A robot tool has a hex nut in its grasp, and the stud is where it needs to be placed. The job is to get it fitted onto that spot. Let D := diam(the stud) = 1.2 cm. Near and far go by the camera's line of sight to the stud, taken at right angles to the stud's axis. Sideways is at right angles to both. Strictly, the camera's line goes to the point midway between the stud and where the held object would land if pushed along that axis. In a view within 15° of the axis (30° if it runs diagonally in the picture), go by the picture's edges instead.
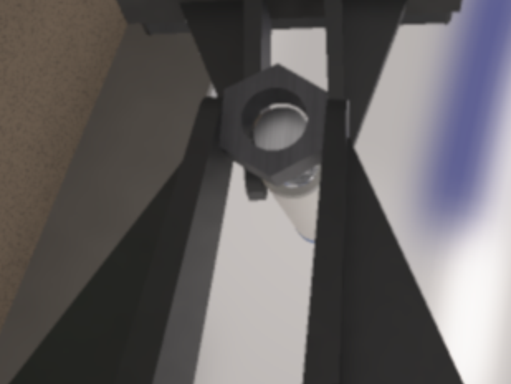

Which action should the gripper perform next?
It's lined up and straight, so push it straight on.
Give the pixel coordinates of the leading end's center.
[280, 132]
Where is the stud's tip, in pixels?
[281, 133]
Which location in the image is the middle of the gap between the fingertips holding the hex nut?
[281, 111]
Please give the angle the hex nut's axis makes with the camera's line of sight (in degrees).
17 degrees
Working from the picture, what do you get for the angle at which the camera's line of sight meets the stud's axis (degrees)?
17 degrees
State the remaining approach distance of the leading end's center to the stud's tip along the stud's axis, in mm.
0.2 mm
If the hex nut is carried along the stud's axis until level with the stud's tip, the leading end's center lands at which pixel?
[280, 133]
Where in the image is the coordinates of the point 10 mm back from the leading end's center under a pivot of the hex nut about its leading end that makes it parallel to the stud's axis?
[274, 118]
